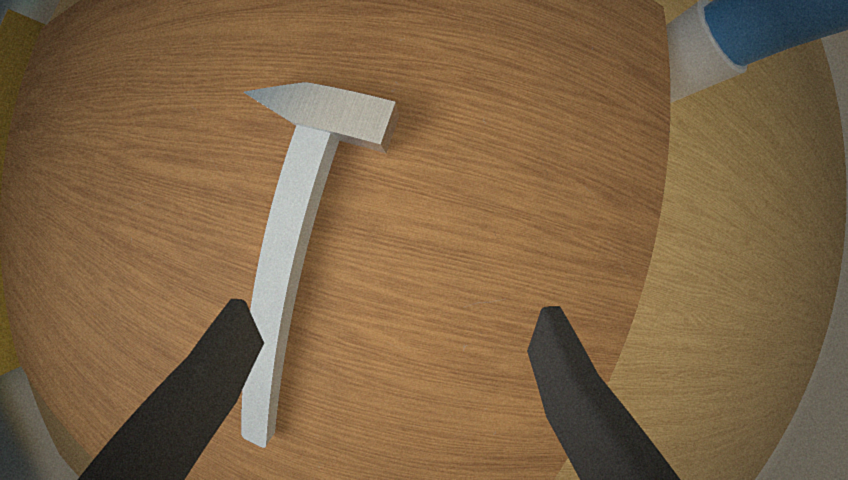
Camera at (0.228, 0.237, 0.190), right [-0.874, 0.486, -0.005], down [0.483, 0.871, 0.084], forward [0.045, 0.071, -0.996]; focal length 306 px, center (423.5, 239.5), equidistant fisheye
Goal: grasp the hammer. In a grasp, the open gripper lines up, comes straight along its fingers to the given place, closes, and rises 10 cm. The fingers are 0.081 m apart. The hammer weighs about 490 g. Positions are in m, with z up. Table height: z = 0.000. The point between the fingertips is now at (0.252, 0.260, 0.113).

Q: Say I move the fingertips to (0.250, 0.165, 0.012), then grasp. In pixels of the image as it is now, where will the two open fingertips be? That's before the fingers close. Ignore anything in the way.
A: (277, 136) and (402, 128)

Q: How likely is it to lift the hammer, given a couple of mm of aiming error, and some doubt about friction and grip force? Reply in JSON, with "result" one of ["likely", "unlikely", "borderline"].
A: {"result": "likely"}
